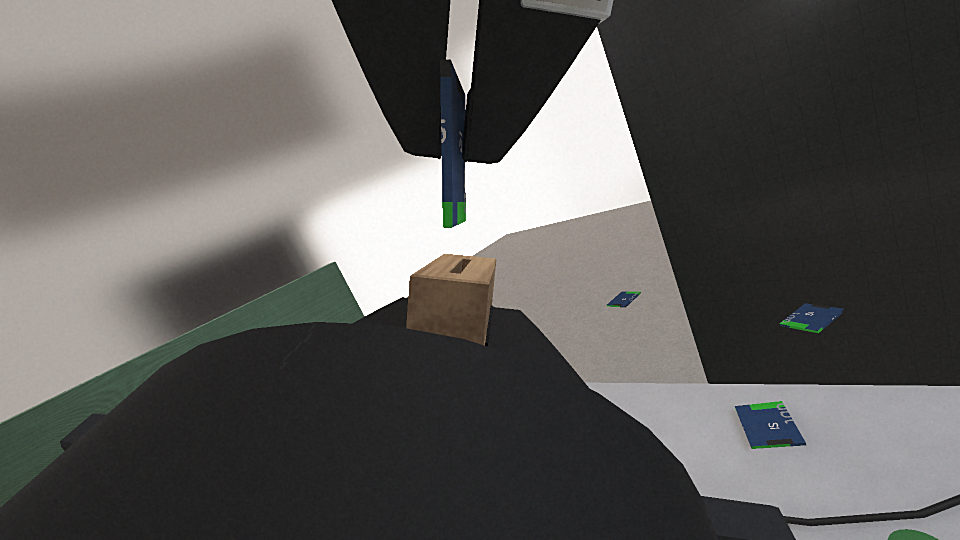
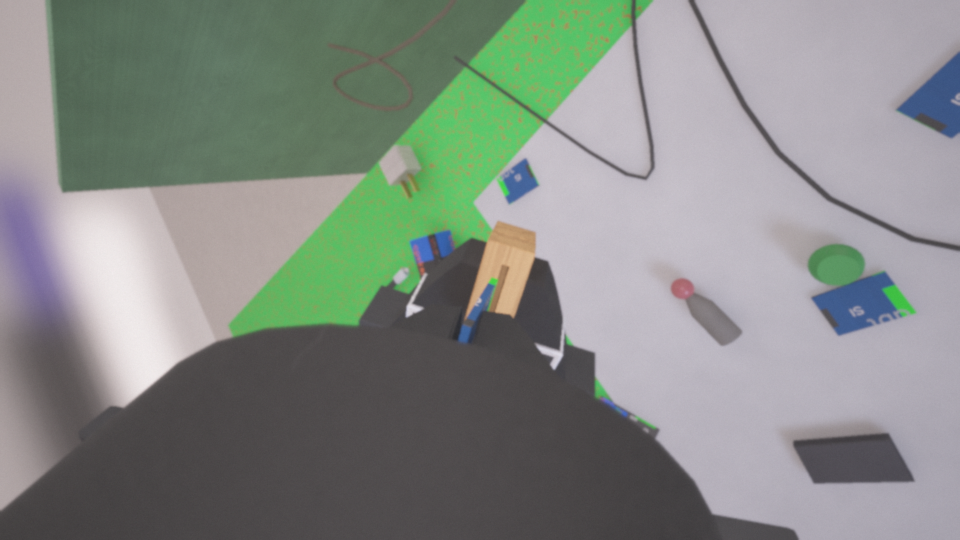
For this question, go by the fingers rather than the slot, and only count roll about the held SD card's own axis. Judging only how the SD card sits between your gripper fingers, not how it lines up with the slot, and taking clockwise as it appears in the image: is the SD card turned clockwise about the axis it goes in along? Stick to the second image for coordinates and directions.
Yes
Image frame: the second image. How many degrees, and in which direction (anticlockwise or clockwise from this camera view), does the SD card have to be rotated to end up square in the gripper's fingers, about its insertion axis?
10°, anticlockwise
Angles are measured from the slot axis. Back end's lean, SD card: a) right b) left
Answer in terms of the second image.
b
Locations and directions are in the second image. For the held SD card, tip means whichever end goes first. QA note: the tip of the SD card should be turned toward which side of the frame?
Left
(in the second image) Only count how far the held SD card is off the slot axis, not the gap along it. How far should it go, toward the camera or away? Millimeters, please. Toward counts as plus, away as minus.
+1.2 mm
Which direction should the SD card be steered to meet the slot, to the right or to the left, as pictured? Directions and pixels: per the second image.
It should be steered to the right.
